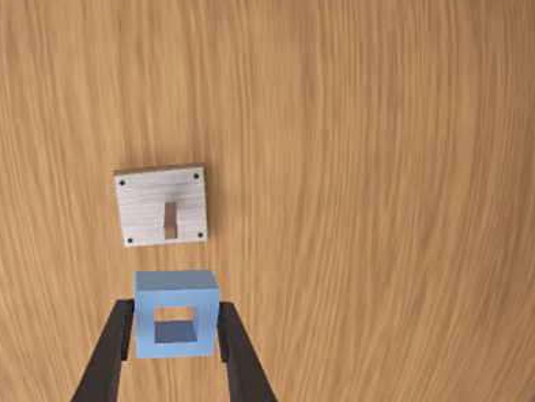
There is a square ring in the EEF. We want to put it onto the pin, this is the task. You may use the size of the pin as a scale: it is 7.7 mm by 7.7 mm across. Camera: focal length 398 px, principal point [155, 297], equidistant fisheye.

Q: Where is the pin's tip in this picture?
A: [170, 233]

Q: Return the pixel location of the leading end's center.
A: [172, 303]

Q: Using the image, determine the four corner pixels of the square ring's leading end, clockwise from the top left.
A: [133, 271], [212, 269], [207, 332], [135, 335]

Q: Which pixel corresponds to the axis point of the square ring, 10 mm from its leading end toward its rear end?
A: [175, 317]

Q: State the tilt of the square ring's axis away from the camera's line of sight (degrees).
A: 33°

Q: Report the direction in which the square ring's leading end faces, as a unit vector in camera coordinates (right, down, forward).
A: [-0.06, -0.53, 0.85]

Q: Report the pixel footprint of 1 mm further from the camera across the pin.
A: 1.6

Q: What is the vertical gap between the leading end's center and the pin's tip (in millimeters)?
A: 75.3 mm

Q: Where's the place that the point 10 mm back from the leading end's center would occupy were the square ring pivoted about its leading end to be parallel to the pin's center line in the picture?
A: [172, 316]

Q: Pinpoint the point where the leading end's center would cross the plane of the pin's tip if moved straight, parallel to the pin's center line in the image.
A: [172, 237]

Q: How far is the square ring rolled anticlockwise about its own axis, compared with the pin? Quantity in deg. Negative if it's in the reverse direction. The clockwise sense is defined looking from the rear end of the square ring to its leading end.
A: -6

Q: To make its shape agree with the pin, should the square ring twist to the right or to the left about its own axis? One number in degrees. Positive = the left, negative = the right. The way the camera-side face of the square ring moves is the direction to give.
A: 6

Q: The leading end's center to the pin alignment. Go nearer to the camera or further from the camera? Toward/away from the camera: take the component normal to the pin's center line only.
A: Nearer

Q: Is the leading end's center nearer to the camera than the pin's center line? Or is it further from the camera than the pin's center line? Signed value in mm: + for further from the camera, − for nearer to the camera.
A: 2.0

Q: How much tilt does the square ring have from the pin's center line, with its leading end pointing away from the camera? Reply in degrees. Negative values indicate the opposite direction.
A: -2

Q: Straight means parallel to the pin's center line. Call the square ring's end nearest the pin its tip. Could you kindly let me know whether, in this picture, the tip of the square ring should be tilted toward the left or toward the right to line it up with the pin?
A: The tip should be tilted toward the right.
